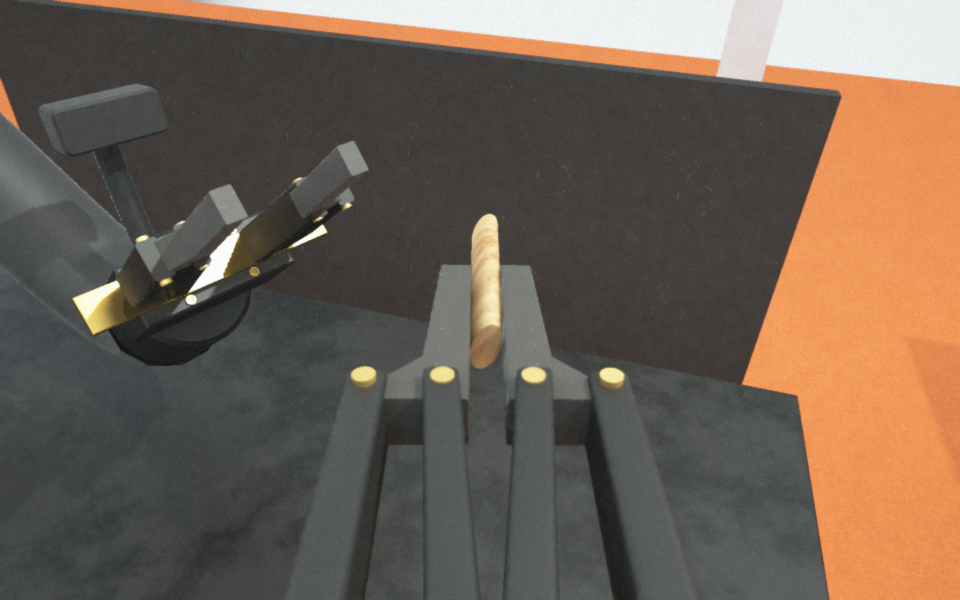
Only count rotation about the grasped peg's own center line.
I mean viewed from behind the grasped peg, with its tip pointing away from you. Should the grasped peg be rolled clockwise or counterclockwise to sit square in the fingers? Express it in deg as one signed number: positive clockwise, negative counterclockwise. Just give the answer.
-17
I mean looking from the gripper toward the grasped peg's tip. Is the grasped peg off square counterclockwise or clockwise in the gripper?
clockwise
